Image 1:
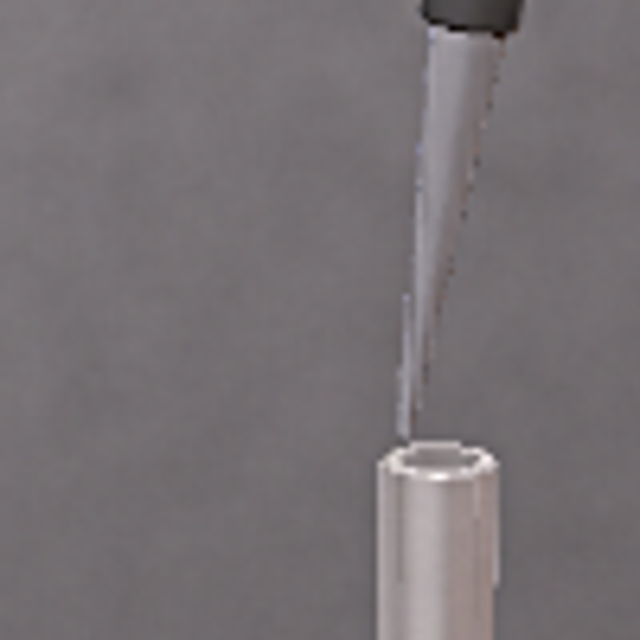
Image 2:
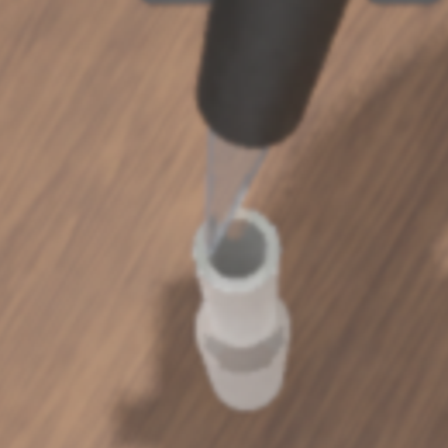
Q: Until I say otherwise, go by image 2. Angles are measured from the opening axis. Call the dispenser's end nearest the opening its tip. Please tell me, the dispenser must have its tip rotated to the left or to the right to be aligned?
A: To the right.
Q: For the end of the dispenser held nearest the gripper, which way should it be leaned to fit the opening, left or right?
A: left
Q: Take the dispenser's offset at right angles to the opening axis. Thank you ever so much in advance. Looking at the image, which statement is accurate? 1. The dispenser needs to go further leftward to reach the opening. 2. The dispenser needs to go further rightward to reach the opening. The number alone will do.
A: 2
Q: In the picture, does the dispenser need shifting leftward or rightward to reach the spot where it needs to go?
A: It needs shifting rightward.
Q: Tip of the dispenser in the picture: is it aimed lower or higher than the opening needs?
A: lower
